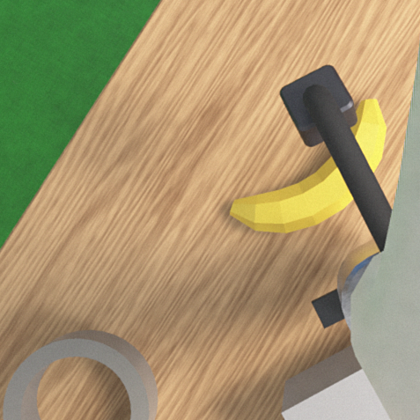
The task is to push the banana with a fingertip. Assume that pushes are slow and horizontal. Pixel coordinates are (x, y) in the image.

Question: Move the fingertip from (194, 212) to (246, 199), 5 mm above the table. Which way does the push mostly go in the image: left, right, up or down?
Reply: right

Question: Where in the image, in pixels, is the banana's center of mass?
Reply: (322, 181)

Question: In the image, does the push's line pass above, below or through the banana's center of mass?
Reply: Through it

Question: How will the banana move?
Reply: It slides along with almost no turn.
